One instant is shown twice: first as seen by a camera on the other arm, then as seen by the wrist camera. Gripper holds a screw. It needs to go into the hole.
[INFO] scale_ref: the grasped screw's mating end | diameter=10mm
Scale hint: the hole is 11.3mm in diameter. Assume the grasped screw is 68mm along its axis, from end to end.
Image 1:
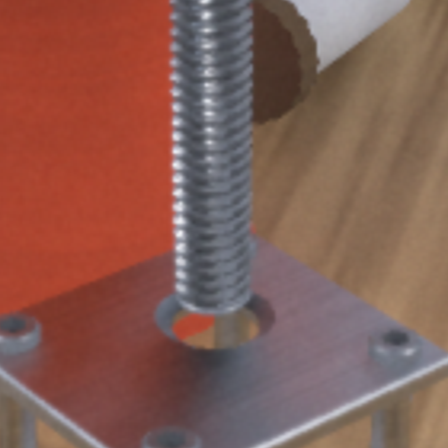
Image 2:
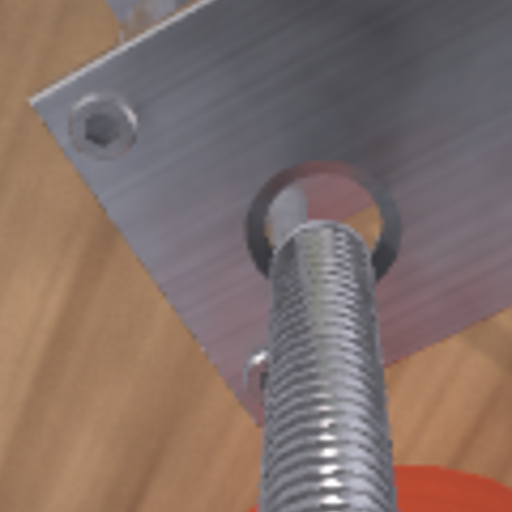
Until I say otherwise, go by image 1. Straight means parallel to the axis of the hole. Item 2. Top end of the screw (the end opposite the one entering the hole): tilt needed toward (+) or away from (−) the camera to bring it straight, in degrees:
-2°
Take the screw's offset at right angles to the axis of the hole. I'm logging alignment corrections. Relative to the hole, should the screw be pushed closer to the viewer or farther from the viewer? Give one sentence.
It should be pushed closer to the viewer.
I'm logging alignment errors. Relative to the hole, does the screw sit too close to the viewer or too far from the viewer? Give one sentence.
It sits too far from the viewer.
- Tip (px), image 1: (213, 296)
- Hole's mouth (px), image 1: (215, 315)
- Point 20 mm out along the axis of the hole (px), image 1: (216, 177)
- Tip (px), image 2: (322, 263)
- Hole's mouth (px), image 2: (323, 232)
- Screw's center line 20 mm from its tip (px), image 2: (324, 362)
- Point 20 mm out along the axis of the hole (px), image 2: (322, 334)
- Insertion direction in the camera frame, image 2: [0.00, -0.41, 0.91]
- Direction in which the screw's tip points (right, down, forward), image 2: [-0.02, -0.38, 0.93]
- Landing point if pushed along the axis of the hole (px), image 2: (322, 257)
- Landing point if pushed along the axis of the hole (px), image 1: (213, 304)
